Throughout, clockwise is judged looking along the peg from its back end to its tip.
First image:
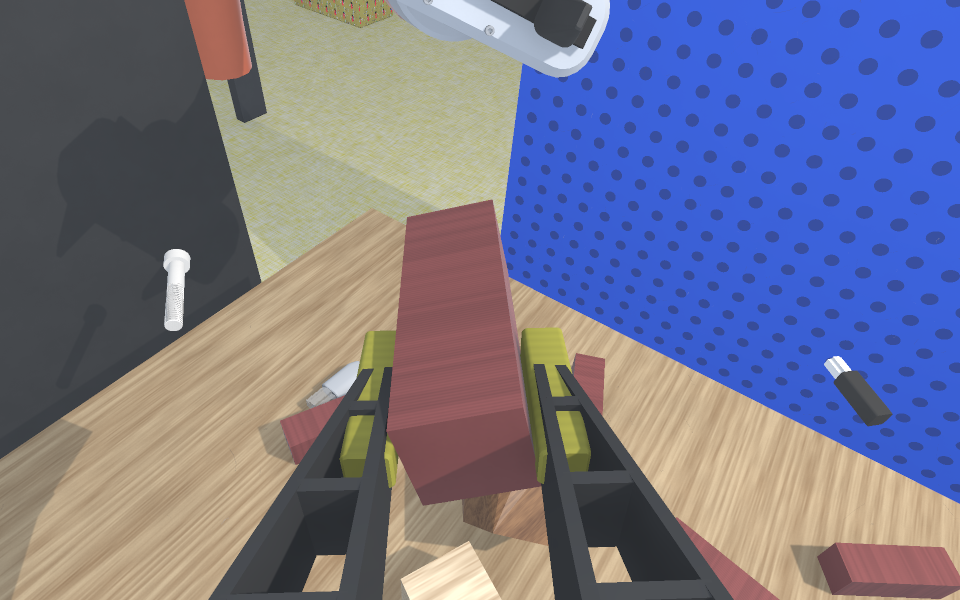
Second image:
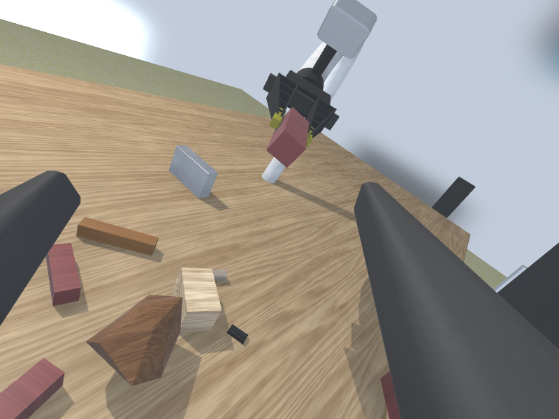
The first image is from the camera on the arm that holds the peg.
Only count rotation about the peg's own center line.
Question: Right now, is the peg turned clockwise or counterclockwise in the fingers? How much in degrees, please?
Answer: 12° counterclockwise

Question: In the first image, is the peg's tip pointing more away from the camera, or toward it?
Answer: away
